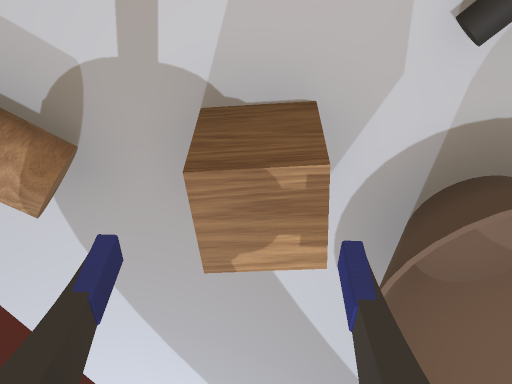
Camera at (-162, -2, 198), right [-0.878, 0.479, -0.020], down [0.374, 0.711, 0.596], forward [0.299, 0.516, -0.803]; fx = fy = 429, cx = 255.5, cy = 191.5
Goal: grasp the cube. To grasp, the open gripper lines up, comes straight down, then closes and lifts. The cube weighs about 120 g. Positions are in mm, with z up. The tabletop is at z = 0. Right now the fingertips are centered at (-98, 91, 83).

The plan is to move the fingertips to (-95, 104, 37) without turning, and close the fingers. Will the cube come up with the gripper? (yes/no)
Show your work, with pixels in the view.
Open fingertips: (160, 200) and (330, 204)
Their height above the table: 37 mm
Way in: clear.
The fingers overlap it by 21 mm from their tips.
Width at the pads: 57 mm
Once gripped, the pads press on it head-on.
Weight: about 120 g
Center of mass: (261, 185), 4 mm horizontally from the middle of where it's gripped
The pads can hold that.
Answer: yes
